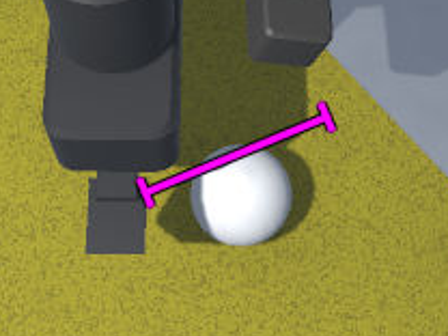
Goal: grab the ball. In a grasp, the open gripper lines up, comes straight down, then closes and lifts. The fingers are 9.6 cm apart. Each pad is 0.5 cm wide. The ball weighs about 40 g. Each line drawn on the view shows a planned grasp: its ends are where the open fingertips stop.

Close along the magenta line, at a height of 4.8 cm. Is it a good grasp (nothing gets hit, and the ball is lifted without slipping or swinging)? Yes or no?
No
